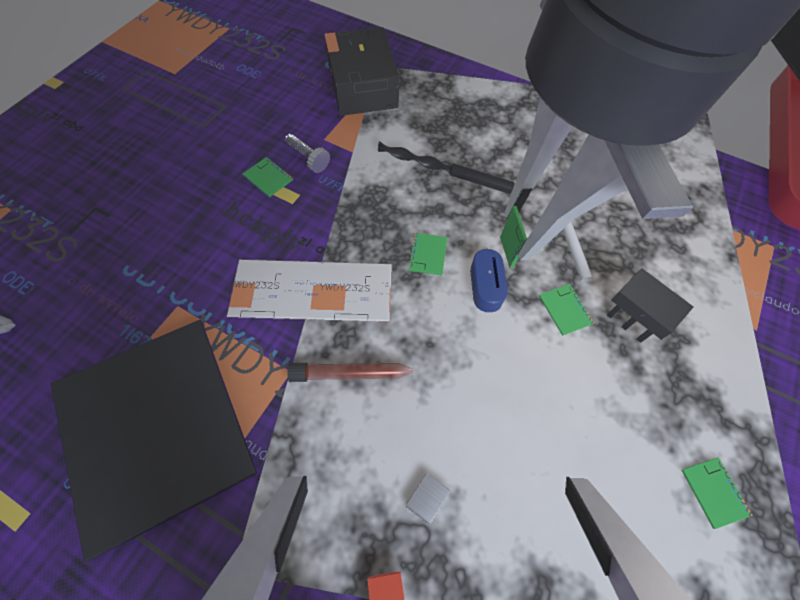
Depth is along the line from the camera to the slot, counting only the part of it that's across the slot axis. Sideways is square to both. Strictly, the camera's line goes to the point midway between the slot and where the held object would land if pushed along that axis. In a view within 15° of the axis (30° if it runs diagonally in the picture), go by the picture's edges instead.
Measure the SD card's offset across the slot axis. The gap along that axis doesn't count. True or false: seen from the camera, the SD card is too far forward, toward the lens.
False

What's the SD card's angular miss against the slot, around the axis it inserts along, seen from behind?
8 degrees counterclockwise

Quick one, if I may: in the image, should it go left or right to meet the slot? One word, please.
left

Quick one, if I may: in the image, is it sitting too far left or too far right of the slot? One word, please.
right

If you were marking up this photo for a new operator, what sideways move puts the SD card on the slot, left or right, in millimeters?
Left, 1.3 mm
